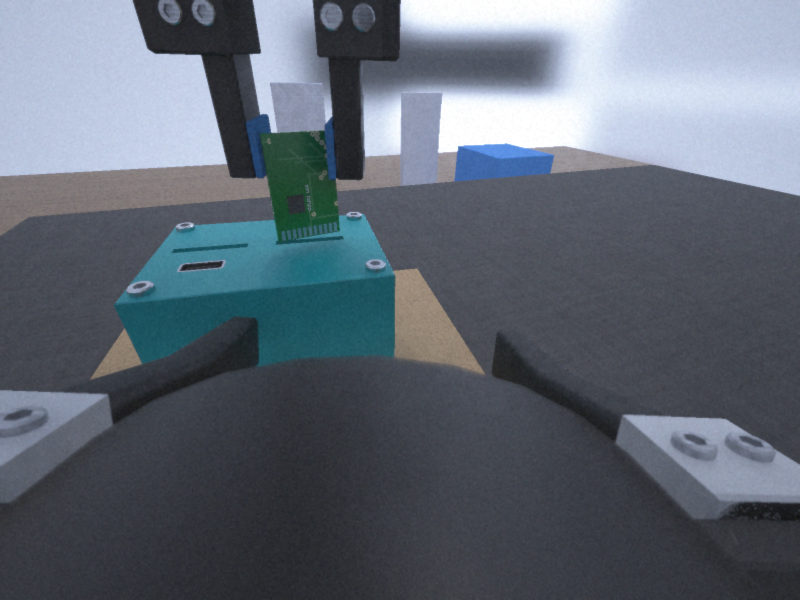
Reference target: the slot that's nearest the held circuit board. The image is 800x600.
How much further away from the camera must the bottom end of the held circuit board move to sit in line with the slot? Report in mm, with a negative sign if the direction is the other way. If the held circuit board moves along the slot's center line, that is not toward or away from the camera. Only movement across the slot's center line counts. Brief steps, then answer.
Tip at (310, 236), slot at (310, 240)
Gap along the axis ≈ 2.8 mm
Pushed straight in, it lands at (310, 242)
Its miss has a component of 2.7 px closer to the camera
Scale that way ≈ 0.98 px/mm
Offset = 2.7 / 0.98 = 2.8 mm
Answer: 2.8
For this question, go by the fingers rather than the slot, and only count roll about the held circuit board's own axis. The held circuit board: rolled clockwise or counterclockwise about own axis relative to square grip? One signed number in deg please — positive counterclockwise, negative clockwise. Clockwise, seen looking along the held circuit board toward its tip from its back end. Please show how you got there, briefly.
Across its tip, its midline runs from (278, 241) to (339, 230)
Square in the fingers, that would run from (278, 236) to (341, 236)
So it's rolled about 28° counterclockwise
Answer: 28
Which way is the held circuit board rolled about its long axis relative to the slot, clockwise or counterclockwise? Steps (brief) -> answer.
Across its tip, its midline runs from (278, 241) to (339, 230)
Matched to the slot, that would run from (277, 238) to (341, 233)
So it's rolled about 16° counterclockwise
Answer: counterclockwise
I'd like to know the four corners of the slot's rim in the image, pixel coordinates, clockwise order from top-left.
(275, 241), (343, 235), (344, 239), (275, 244)
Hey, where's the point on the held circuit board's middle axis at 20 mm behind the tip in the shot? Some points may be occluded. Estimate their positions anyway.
(303, 182)
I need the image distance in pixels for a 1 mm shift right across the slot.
2.6
